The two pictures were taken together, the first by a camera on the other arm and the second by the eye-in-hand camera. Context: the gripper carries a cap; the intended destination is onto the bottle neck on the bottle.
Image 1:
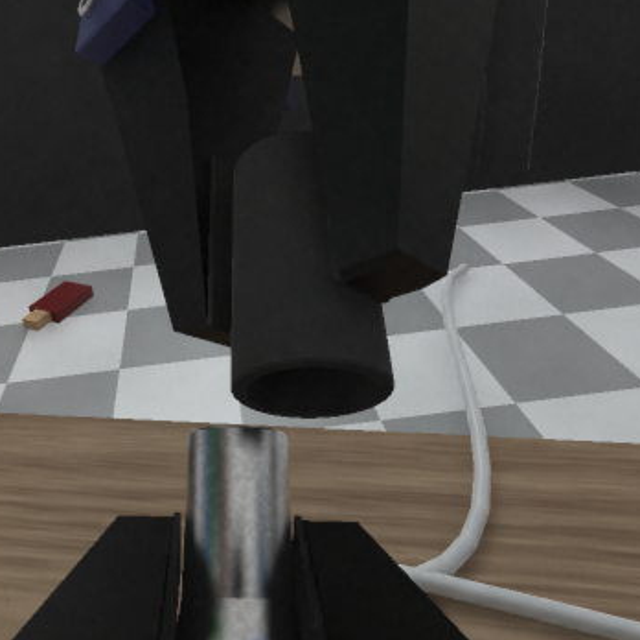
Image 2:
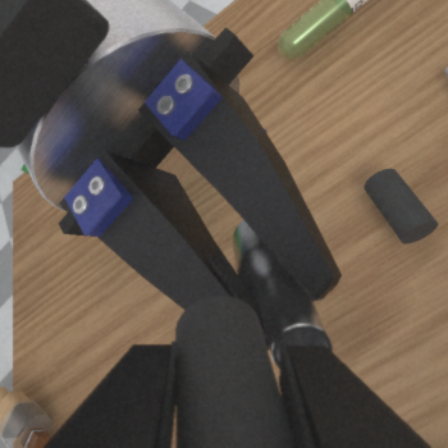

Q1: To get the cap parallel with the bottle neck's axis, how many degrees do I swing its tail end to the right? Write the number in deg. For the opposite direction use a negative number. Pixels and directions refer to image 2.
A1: -2.3

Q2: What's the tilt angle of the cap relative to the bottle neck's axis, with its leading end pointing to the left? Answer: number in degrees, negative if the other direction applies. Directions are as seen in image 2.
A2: 2.3

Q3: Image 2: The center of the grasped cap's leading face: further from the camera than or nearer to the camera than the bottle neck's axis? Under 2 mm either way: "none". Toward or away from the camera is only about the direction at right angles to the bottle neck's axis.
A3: Nearer

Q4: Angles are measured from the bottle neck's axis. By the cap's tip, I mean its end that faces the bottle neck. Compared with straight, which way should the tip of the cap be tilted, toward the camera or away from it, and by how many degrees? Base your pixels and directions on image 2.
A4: Away from the camera, 4.1°

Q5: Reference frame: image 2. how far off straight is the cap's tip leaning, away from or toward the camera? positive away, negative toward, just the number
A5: -4.1°
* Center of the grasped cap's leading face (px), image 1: [311, 393]
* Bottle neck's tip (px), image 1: [237, 436]
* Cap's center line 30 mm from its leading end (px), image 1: [296, 187]
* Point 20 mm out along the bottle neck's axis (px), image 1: [237, 302]
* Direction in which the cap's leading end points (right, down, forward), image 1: [-0.03, 0.81, -0.59]
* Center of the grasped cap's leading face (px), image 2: [217, 330]
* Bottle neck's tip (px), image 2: [302, 351]
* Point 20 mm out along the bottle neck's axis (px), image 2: [333, 439]
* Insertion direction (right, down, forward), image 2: [-0.03, -0.23, 0.97]
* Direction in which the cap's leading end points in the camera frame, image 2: [-0.08, -0.29, 0.95]
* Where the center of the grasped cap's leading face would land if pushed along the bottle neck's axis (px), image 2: [217, 327]
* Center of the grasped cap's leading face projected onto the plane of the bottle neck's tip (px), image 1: [311, 402]
